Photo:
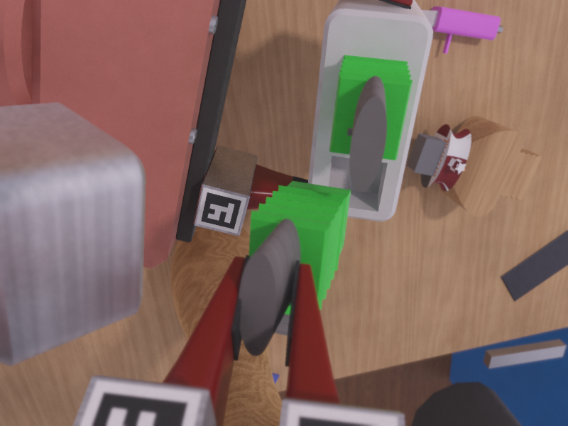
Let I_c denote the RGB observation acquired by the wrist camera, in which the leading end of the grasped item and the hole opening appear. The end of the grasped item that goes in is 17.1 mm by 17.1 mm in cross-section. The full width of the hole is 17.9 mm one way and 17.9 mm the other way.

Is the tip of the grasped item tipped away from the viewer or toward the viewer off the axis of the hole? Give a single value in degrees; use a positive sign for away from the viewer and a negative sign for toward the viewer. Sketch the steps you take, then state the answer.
Tip at (319,212)
50 mm back along its center line: (265,293)
If it were straight, that would be at (294,331)
The difference has a component of 29.5 px toward the viewer
At about 3.77 px/mm, that's 29.5 / 3.77 = 7.8 mm
Its back end leans asin(7.8 / 50) = 9° that way, so its tip points away from the viewer
Answer: +9
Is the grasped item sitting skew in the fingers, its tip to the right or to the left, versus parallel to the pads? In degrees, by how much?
right, 12°
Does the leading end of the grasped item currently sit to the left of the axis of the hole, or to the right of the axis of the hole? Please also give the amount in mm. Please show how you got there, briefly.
Tip at (319,212), hole at (355,184)
Gap along the axis ≈ 20.9 mm
Pushed straight in, it lands at (325,181)
Its miss has a component of 30.1 px to the left
Scale that way ≈ 3.05 px/mm
Offset = 30.1 / 3.05 = 9.9 mm
Answer: left, 9.9 mm
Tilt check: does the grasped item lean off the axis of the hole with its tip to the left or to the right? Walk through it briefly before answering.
Tip at (319,212)
50 mm back along its center line: (265,293)
If it were straight, that would be at (294,331)
The difference has a component of 32.1 px to the left
At about 4.94 px/mm, that's 32.1 / 4.94 = 6.5 mm
Its back end leans asin(6.5 / 50) = 7° that way, so its tip points to the right
Answer: right
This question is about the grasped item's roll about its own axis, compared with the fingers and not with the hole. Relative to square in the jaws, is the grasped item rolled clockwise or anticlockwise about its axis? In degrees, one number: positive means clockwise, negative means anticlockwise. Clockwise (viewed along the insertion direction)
0
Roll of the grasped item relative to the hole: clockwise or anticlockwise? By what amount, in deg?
anticlockwise, 2°
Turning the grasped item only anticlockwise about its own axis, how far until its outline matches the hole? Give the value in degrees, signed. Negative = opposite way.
-2
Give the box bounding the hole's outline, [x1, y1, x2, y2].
[325, 155, 387, 211]
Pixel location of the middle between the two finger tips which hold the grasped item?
(272,274)
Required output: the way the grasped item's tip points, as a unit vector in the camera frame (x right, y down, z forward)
[0.28, -0.32, 0.90]
